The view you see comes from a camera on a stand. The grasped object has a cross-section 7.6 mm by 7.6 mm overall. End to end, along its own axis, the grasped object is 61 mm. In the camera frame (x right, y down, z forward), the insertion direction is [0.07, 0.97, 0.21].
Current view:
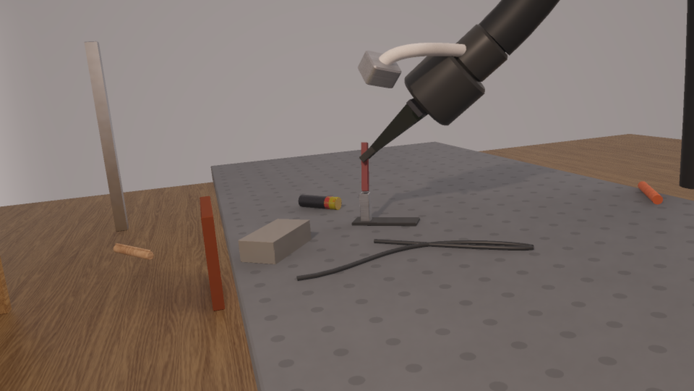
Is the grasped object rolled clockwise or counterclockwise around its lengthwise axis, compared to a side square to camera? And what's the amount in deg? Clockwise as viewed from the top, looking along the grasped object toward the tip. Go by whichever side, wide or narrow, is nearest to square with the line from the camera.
Can't tell exactly from this view: probably between 54 deg clockwise and 23 deg counterclockwise. I'd look again from closer, or from another side.
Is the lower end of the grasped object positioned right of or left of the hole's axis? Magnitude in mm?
Right, 1.2 mm
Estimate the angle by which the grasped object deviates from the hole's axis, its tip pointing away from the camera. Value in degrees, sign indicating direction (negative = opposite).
-16
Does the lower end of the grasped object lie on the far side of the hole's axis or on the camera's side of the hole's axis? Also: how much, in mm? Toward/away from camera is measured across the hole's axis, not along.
Unclear from this view: somewhere between 14.0 mm to the camera's side and 11.0 mm to the far side. I'd look again from closer, or from another side.
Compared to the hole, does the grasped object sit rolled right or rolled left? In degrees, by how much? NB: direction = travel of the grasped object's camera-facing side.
Unclear from this view: probably between 18 deg left and 58 deg right. I'd look again from closer, or from another side.
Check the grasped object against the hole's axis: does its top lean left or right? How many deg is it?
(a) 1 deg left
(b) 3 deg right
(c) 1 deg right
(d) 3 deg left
b
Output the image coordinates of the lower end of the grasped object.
(365, 191)
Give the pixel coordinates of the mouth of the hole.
(364, 193)
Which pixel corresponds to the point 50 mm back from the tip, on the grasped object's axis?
(364, 151)
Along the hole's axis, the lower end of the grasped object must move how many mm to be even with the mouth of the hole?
2.5 mm
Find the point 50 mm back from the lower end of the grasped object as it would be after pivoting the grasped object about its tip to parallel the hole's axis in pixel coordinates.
(362, 151)
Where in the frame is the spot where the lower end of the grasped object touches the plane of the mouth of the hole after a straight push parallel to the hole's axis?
(365, 193)
